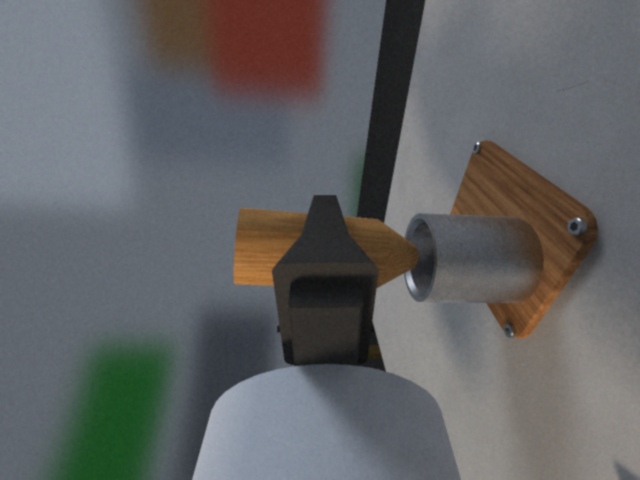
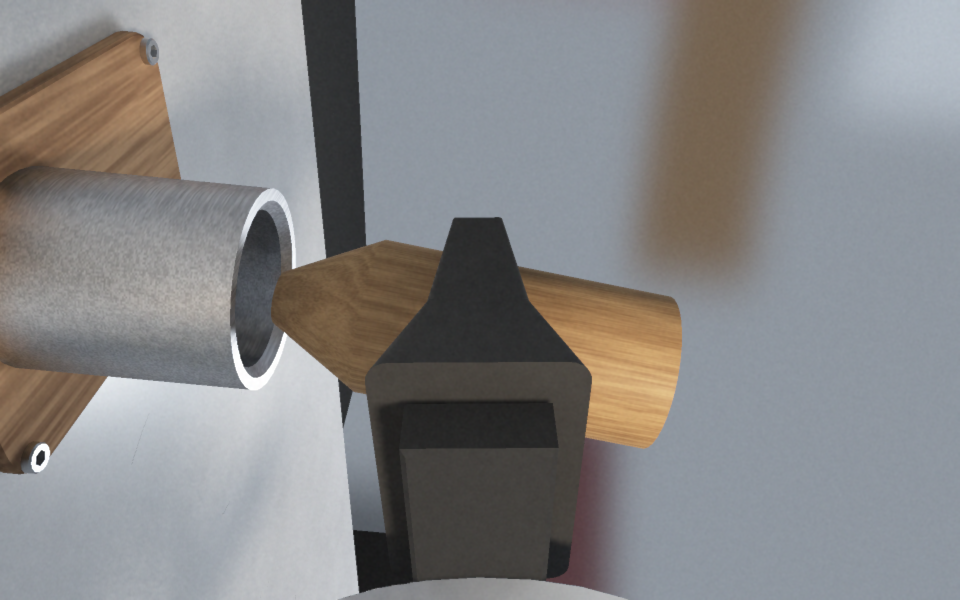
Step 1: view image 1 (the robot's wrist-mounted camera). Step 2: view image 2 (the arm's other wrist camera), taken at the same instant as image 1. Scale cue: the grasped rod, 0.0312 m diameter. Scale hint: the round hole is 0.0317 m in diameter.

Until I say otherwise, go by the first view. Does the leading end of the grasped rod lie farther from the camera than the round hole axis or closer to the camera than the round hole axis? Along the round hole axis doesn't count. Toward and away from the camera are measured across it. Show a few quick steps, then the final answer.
The first view: leading end at (412, 256), round hole at (417, 257)
The second view: leading end at (280, 297), round hole at (267, 289)
Let g be the gap along the axis, d the offset away from the first view's camera, and s the offset downward in the first view
s ≈ -0.2 mm
In the first view it looks 2.1 mm out along the axis: 0.93 g + 0.37 d = 2.1
In the second view it looks 1.4 mm across the axis (down is positive): -0.97 d - 0.25 s = 1.4
Solving: g = 2.8 mm, d = -1.4 mm
=> closer
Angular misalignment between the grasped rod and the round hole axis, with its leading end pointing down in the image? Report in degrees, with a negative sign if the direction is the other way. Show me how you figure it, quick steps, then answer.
Leading end at (412, 256)
50 mm back along its center line: (303, 249)
If it were straight, that would be at (302, 253)
The difference has a component of 3.8 px up in the image
At about 2.32 px/mm, that's 3.8 / 2.32 = 1.6 mm
Its back end leans asin(1.6 / 50) = 2° that way, so its leading end points down in the image
=> 2
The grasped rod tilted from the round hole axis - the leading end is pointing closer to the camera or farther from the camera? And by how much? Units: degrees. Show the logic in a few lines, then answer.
If it were straight, the grasped rod would be seen about 69° from end-on
It's seen about 64° from end-on
Its back end leans 69 - 64 = 5° closer to the camera, so its leading end points farther from the camera
=> 5 degrees farther
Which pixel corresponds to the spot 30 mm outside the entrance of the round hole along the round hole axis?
(353, 255)
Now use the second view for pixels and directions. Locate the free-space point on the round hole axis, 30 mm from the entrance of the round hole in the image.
(415, 303)
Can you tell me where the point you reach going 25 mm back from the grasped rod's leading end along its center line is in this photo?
(402, 321)
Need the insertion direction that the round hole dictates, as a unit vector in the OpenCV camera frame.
[-1.00, -0.09, -0.01]
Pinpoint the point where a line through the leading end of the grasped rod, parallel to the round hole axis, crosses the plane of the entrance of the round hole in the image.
(266, 296)
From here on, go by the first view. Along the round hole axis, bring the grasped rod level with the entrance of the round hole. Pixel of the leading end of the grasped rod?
(418, 256)
